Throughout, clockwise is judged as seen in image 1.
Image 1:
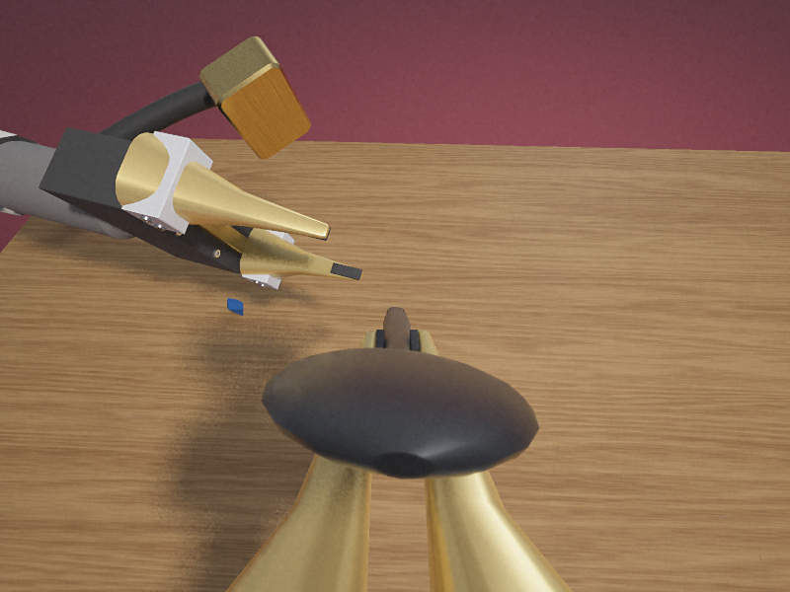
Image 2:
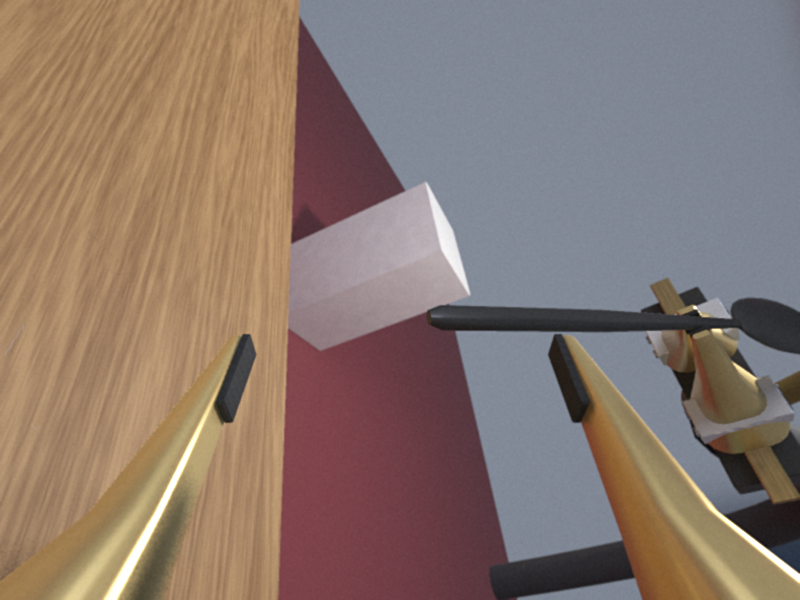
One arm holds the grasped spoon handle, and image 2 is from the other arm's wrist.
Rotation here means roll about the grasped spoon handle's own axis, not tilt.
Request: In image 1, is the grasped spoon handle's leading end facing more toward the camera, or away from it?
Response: Away
